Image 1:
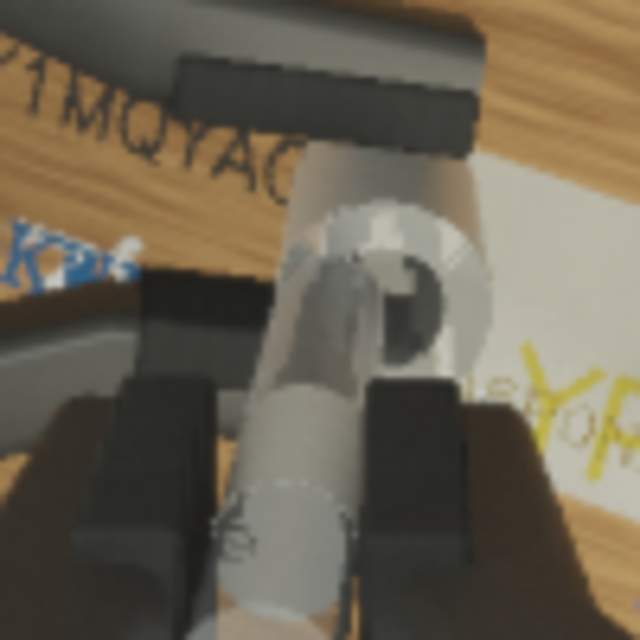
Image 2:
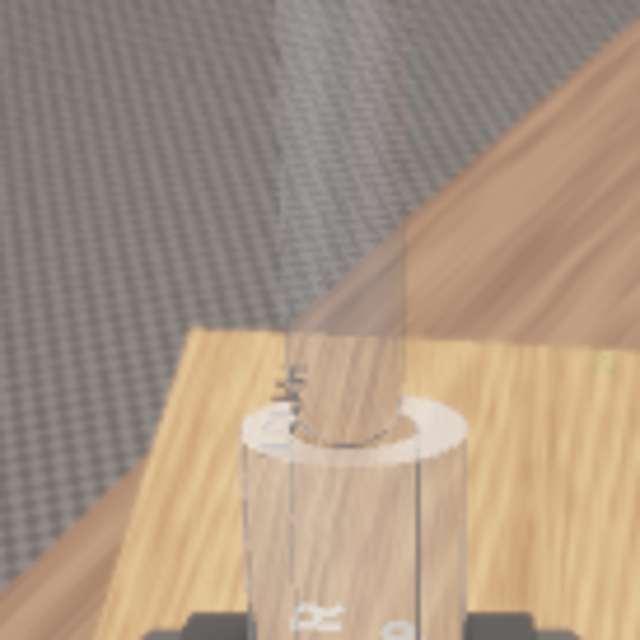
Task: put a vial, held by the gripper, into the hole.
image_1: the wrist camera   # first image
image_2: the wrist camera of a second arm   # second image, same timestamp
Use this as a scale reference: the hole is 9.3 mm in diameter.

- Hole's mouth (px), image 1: (383, 308)
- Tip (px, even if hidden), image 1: (332, 296)
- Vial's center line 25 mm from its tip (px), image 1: (312, 407)
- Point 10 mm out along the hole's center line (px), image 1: (383, 350)
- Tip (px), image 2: (346, 443)
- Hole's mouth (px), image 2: (353, 427)
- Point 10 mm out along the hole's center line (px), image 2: (351, 290)
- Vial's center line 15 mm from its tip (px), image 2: (342, 231)
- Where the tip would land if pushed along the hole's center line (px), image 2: (346, 445)
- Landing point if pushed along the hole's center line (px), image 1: (332, 296)

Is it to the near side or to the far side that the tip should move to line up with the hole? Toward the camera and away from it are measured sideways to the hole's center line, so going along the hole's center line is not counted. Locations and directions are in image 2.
Far side

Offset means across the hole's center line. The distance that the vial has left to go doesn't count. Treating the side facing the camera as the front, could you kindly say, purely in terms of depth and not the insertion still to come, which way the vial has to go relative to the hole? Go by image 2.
Toward the back

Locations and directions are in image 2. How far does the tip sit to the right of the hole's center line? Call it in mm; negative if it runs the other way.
-1

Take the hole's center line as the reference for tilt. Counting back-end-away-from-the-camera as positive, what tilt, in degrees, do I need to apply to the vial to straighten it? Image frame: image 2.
2 degrees

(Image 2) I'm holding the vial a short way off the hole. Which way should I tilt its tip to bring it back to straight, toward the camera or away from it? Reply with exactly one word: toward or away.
toward

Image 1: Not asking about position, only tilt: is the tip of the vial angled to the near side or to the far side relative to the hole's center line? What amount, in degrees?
0°
